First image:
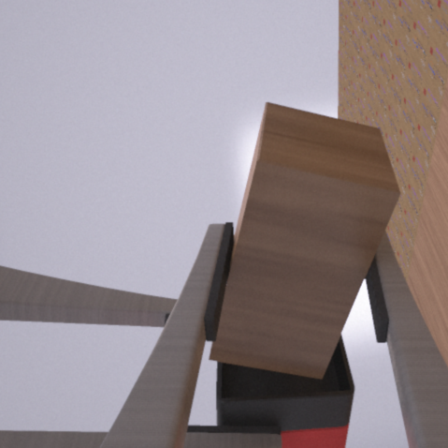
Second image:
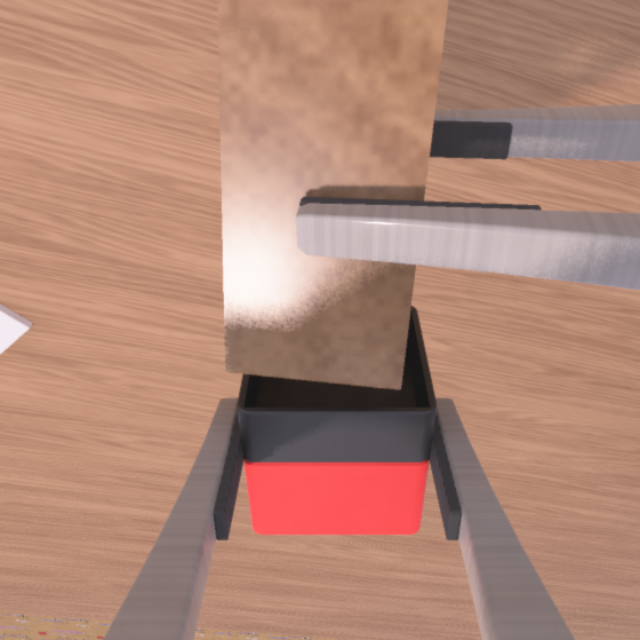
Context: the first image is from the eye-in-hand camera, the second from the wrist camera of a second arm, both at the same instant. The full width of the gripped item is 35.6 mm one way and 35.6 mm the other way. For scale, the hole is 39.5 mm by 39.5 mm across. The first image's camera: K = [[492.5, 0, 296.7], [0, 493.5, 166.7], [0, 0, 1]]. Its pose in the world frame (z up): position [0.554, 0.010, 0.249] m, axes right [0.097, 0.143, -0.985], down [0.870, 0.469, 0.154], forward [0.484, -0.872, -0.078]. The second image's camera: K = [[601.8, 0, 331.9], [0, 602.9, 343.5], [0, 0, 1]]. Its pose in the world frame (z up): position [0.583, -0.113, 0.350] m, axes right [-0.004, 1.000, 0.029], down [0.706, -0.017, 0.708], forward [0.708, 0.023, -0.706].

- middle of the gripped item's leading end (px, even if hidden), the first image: (268, 325)
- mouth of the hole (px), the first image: (281, 343)
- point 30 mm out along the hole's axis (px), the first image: (285, 273)
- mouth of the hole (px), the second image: (336, 351)
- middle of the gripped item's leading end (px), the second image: (322, 344)
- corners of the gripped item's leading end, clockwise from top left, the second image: (264, 309), (399, 322), (398, 389), (228, 372)
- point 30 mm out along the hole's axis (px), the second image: (337, 236)
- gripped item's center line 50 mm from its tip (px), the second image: (336, 109)
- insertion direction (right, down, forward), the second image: [0.00, 0.81, 0.59]
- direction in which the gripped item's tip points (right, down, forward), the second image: [-0.06, 0.90, 0.43]
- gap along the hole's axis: 5.1 mm
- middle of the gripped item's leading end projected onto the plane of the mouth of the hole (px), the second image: (323, 362)
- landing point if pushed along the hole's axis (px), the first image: (268, 336)
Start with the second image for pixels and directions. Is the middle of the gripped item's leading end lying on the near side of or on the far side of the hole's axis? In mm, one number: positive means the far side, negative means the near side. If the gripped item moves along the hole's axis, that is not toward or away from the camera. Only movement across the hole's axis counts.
-4.2
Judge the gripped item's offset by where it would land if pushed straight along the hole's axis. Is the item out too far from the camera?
No
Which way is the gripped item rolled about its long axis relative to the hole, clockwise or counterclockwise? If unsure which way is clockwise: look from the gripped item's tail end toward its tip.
clockwise
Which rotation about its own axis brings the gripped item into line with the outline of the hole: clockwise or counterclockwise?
counterclockwise
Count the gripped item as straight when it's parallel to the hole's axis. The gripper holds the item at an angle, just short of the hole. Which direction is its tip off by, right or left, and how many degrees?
Left, 3 degrees
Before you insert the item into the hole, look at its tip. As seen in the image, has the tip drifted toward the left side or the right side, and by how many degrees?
The left side, 3 degrees
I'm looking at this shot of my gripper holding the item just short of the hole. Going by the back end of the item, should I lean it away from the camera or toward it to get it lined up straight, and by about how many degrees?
Toward the camera, 11°
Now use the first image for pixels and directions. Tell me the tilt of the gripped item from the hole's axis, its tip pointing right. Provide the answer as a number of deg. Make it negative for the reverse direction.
-11
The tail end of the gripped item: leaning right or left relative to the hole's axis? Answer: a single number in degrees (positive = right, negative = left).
11
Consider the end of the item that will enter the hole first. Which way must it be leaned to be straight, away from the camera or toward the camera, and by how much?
Toward the camera, 2°
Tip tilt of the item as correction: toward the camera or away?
As correction, the tip should be tilted 2° toward the camera.
